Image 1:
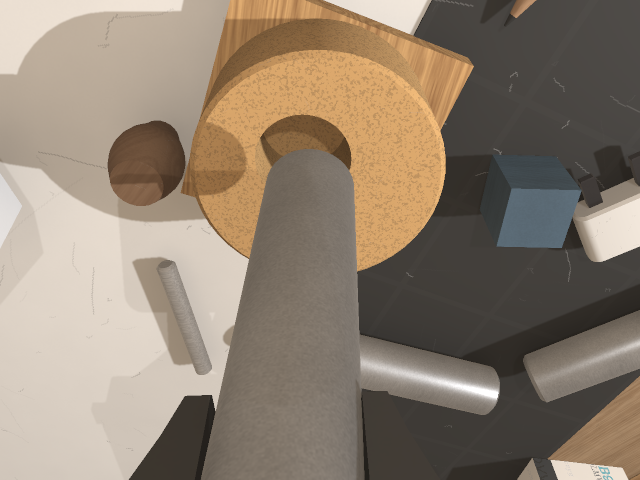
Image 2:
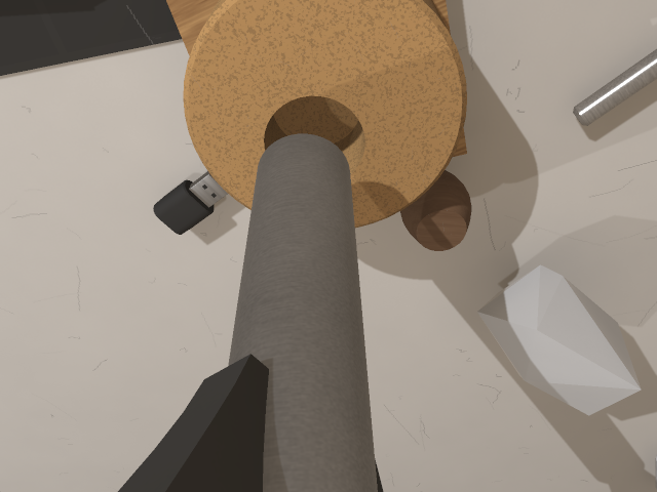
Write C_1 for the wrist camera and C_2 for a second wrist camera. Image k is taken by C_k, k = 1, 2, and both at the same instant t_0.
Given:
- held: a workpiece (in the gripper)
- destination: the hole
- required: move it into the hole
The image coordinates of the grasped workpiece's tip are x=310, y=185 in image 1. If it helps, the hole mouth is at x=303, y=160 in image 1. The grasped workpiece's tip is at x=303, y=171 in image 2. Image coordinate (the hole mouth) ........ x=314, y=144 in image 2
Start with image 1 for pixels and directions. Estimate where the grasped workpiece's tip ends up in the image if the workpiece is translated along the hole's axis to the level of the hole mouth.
x=310, y=156
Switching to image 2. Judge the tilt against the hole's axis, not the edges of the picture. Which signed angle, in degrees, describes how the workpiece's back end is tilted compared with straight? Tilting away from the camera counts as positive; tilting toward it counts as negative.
+2°
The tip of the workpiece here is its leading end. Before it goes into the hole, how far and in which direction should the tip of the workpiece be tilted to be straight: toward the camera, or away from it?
2° away from the camera
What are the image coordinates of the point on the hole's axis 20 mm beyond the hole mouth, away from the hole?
x=313, y=175
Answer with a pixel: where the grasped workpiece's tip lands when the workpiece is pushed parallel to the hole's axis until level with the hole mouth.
x=306, y=140
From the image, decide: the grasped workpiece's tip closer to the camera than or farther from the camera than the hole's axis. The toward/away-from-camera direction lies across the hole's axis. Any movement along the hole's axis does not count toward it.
Closer
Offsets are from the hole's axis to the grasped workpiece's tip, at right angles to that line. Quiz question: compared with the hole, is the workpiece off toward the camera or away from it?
Toward it
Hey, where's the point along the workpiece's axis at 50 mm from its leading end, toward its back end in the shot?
x=300, y=286
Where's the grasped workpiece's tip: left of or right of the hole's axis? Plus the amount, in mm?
Left, 2.7 mm
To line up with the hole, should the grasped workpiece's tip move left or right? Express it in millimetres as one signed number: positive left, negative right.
-2.7
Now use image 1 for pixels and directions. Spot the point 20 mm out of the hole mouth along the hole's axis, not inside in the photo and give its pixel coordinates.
x=302, y=189
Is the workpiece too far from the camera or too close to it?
Too close to the camera, by 1.6 mm.
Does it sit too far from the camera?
No.
